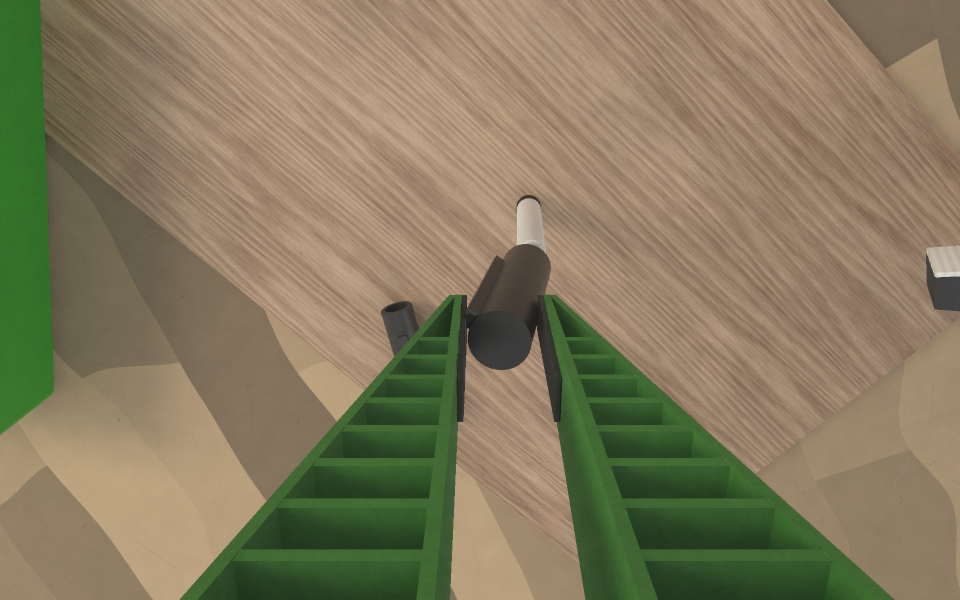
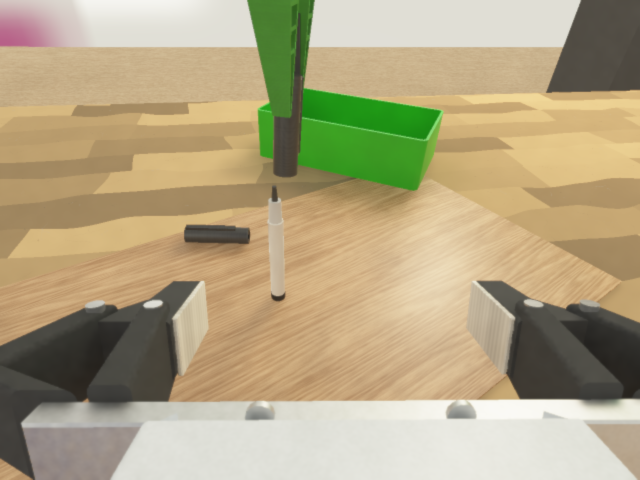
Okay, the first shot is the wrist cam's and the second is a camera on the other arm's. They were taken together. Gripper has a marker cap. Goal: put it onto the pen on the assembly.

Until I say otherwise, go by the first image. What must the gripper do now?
Swing the marker cap's back end 7° right, pivoting on its leading end. Move the marker cap 1.7 mm right and 6.1 mm away from the camera. Then push it straight on.
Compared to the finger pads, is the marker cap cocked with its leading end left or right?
right
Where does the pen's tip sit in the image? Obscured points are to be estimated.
(532, 278)
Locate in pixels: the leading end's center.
(526, 267)
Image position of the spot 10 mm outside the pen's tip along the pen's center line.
(533, 290)
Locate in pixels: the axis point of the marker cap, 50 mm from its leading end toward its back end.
(499, 339)
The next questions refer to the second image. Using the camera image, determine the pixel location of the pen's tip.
(274, 186)
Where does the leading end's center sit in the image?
(285, 173)
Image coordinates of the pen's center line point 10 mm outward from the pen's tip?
(273, 170)
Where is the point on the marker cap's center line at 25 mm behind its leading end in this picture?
(286, 127)
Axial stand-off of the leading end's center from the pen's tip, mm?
8.0 mm
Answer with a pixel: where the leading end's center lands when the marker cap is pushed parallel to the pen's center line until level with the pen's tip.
(285, 186)
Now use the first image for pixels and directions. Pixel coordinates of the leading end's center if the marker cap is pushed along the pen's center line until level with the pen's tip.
(526, 258)
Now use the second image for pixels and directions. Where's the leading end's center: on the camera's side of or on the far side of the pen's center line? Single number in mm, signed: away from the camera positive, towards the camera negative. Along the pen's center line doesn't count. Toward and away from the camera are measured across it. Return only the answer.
0.2
